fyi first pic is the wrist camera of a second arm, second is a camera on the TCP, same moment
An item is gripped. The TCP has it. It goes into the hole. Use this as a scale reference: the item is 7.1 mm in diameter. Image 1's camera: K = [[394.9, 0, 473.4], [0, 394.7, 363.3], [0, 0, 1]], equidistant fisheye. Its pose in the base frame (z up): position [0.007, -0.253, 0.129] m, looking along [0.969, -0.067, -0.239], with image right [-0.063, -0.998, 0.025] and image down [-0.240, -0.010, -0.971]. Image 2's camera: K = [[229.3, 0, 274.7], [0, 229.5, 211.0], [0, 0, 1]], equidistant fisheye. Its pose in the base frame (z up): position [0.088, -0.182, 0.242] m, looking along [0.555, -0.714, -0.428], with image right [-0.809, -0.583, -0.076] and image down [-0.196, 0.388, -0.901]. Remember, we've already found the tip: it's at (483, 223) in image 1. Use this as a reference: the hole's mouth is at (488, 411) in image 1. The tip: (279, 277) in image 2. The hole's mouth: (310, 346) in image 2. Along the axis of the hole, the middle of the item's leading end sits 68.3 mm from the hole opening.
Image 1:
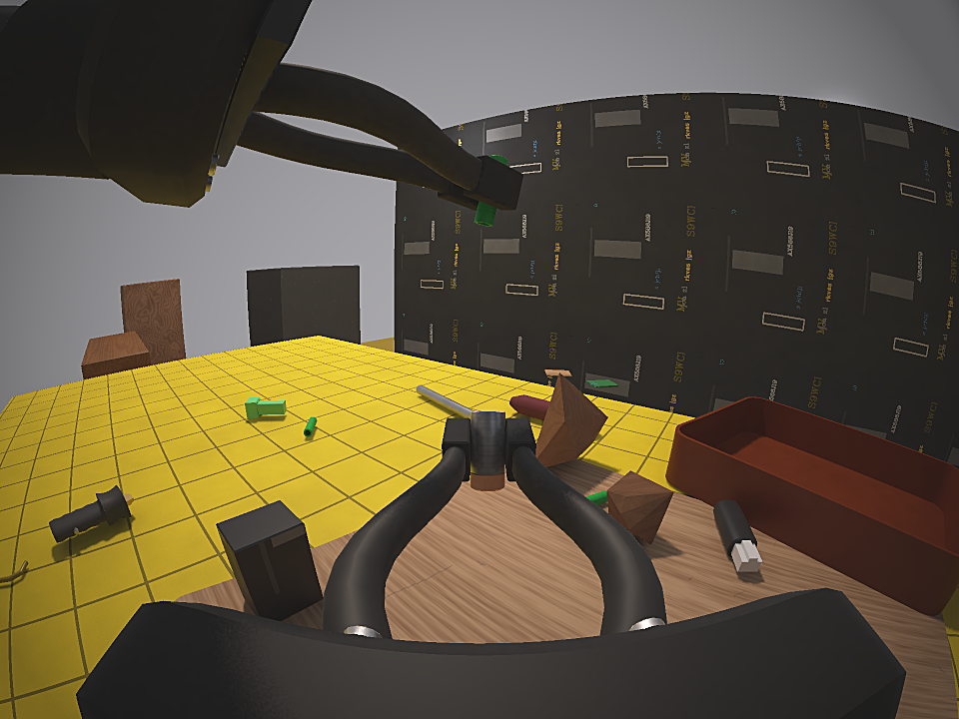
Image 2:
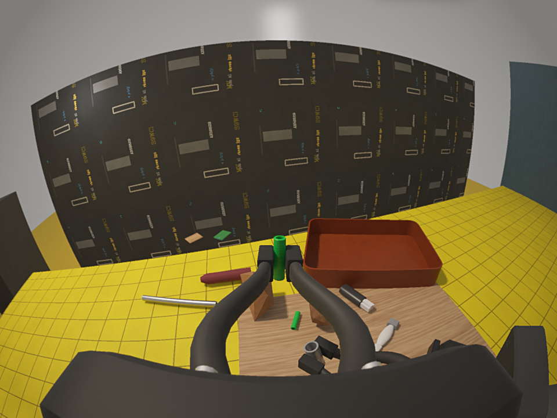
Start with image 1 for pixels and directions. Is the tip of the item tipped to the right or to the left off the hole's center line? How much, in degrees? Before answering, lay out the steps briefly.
Tip at (483, 223)
20 mm back along its center line: (494, 174)
If it were straight, that would be at (483, 178)
The difference has a component of 11.5 px to the right
At about 2.63 px/mm, that's 11.5 / 2.63 = 4.4 mm
Its back end leans asin(4.4 / 20) = 13° that way, so its tip points to the left
Answer: 13° left

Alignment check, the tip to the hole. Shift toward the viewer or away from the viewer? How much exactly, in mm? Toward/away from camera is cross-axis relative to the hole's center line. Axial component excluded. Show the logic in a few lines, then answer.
Image 1: tip at (483, 223), hole at (488, 411)
Image 2: tip at (279, 277), hole at (310, 346)
Let g be the gap along the axis, d the offset away from image 1's camera, and s the offset to the right in image 1
s ≈ -1.5 mm
In image 1 it looks 68.3 mm out along the axis: 1.0 g + 0.03 d = 68.3
In image 2 it looks -1.8 mm across the axis (right is positive): -0.6 d + 0.8 s = -1.8
Solving: g = 68.3 mm, d = 1.0 mm
Answer: 1.0 mm toward

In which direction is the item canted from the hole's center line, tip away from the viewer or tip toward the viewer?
away
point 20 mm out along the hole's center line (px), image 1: (488, 352)
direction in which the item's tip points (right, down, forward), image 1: [-0.21, 0.96, 0.19]
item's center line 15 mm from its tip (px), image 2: (279, 256)
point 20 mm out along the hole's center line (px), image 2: (303, 330)
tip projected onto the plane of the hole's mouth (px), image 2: (308, 347)
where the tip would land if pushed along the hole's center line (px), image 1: (483, 411)
